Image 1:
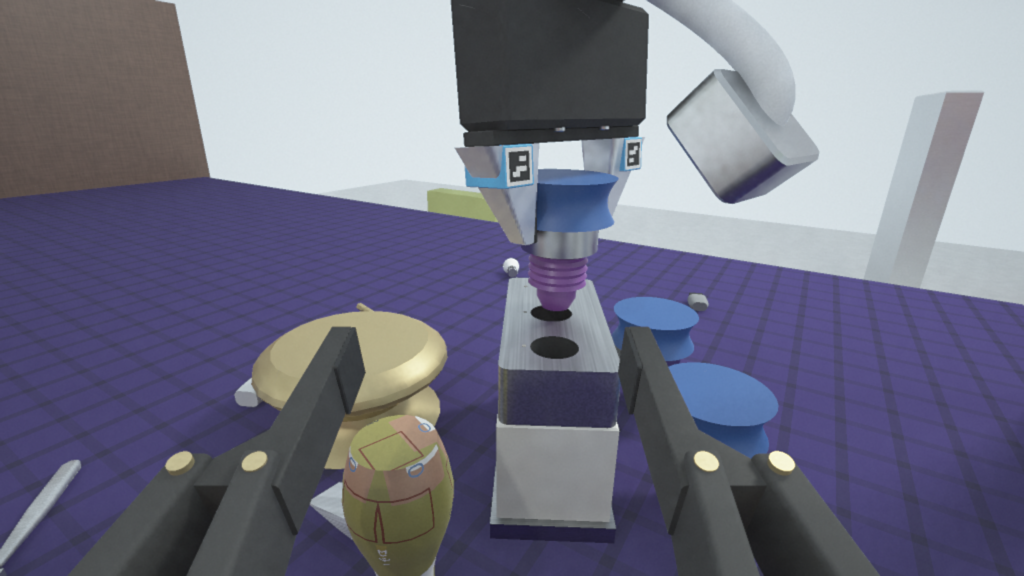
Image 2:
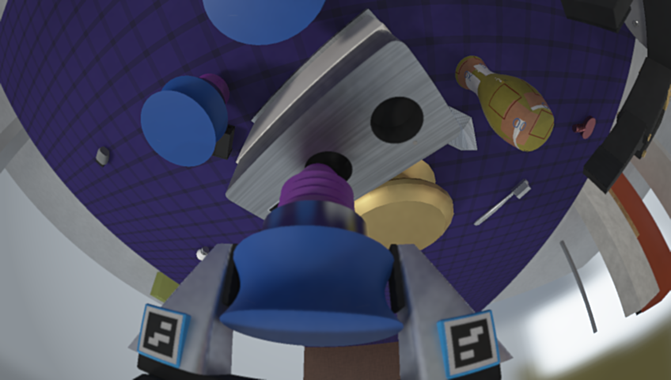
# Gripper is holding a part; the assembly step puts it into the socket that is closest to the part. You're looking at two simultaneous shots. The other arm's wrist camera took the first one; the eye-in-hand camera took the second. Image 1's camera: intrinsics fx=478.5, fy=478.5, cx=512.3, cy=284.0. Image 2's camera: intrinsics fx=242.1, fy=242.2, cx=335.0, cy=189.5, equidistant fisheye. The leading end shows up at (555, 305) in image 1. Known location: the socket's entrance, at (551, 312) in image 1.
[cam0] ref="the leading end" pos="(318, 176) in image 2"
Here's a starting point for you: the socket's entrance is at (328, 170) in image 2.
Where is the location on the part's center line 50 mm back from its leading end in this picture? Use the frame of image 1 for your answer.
(560, 215)
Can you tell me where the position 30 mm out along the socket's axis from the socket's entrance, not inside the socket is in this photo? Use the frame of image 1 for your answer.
(553, 259)
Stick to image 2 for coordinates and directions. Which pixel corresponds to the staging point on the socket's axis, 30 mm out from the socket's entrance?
(327, 222)
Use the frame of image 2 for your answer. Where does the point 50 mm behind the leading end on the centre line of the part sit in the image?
(313, 277)
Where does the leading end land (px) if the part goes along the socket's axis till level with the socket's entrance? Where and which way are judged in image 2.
(318, 172)
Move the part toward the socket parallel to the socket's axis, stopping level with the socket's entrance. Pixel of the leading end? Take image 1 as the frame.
(555, 309)
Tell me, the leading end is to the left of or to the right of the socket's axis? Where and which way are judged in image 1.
Right
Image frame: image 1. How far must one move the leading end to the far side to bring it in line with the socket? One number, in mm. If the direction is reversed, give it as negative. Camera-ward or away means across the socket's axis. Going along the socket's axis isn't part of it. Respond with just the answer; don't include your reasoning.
-4
